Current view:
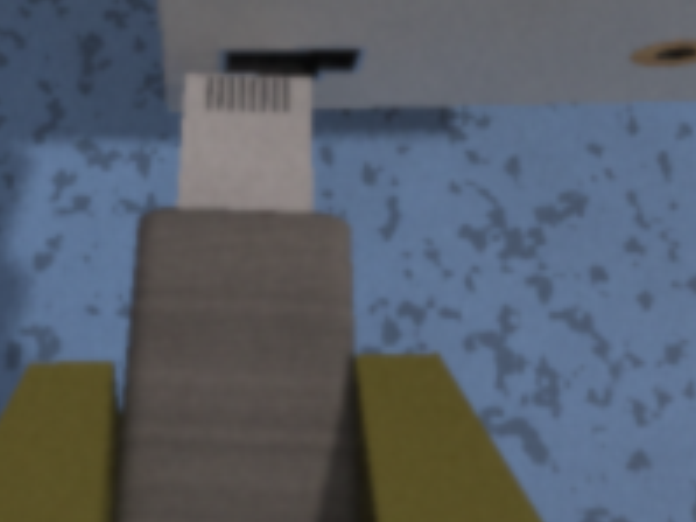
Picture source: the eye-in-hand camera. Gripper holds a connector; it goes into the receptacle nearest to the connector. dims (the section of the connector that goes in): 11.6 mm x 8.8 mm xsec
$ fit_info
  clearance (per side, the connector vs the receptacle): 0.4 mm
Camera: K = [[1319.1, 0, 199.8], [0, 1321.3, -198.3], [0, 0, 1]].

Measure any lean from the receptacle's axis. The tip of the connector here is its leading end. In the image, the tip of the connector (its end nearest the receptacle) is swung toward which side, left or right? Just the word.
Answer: right
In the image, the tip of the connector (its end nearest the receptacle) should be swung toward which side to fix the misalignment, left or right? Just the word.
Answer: left
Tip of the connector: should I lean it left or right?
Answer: Left.
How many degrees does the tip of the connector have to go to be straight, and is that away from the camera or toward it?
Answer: 18°, toward the camera
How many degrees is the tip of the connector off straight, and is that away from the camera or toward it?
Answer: 18°, away from the camera
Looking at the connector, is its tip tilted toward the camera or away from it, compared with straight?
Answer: away
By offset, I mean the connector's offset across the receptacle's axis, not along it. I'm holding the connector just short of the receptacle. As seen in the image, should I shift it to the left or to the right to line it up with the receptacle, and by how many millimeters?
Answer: To the right, 4.2 mm
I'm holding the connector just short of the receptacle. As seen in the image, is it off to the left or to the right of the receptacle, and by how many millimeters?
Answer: To the left, 4.2 mm
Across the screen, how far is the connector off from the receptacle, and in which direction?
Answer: 4.2 mm to the left
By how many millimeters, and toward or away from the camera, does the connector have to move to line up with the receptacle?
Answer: 2.1 mm toward the camera.
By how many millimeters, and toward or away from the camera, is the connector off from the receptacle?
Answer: 2.1 mm away from the camera.
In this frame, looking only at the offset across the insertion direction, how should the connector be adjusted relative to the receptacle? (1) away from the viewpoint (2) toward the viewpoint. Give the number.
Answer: 2
